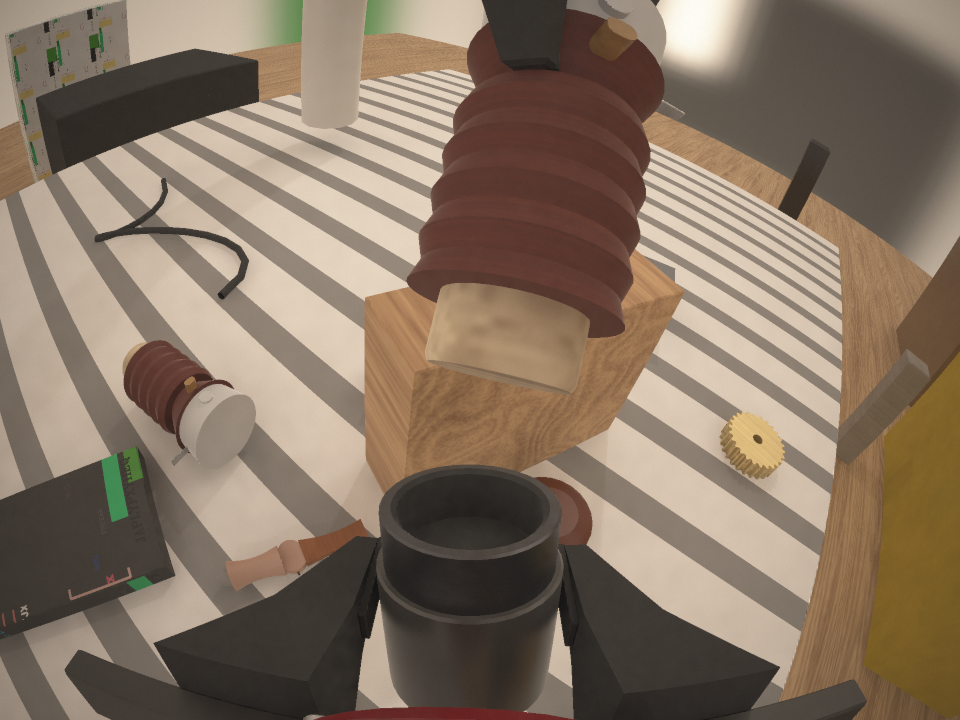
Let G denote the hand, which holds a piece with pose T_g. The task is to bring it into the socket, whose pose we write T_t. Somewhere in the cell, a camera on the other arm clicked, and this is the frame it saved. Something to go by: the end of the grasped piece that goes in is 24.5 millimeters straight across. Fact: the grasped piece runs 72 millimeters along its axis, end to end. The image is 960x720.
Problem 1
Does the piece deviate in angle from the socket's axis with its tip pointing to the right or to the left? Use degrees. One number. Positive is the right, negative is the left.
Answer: -12

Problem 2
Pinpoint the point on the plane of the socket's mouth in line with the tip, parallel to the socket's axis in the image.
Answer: [494, 512]

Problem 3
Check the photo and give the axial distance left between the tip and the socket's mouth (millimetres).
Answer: 24.6 mm

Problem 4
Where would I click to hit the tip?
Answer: [499, 377]

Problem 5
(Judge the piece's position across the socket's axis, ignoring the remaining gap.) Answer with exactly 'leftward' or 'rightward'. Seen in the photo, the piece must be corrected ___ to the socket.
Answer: leftward

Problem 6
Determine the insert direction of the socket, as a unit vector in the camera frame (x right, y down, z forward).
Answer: [-0.01, 0.97, 0.26]

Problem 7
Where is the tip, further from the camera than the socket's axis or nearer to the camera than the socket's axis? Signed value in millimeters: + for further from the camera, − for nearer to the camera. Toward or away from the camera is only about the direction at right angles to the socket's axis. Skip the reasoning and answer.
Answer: -3.0

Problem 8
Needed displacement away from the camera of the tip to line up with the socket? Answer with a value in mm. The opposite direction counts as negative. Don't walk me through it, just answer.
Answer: 3.0

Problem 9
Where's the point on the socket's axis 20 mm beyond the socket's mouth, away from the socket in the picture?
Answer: [471, 398]

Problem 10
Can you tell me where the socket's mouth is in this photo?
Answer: [470, 503]

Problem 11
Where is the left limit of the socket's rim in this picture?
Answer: [396, 500]

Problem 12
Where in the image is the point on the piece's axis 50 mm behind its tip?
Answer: [557, 111]

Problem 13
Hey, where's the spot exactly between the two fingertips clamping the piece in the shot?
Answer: [570, 98]

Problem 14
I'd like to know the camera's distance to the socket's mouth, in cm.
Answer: 8.9 cm

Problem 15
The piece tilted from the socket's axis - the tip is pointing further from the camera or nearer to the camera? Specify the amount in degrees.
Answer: Nearer, 19°
